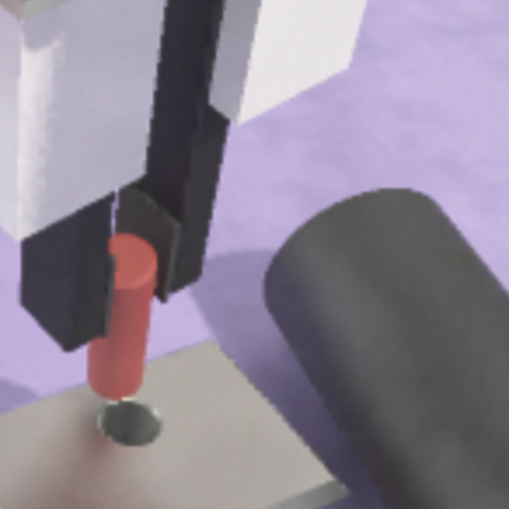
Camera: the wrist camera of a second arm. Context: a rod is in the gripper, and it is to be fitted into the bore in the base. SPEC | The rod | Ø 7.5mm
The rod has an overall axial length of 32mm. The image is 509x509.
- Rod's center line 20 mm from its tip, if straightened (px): [138, 270]
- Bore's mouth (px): [129, 421]
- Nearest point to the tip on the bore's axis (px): [134, 400]
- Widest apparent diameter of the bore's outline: 60 px
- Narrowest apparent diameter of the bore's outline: 44 px

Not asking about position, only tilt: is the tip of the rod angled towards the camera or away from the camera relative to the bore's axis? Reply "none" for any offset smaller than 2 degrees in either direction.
Away

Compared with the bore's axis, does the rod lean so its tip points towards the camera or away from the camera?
Away
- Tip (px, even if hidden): [114, 377]

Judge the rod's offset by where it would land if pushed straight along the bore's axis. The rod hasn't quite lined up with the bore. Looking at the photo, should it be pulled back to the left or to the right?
It should be pulled back to the right.
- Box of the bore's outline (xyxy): [100, 398, 159, 444]

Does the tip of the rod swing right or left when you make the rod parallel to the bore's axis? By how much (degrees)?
3 degrees left

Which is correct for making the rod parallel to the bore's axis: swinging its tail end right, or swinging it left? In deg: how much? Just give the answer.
3 degrees right

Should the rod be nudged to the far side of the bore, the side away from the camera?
No

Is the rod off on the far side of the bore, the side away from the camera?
Yes
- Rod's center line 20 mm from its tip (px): [120, 308]
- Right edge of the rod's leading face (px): [137, 382]
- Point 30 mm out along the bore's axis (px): [169, 260]
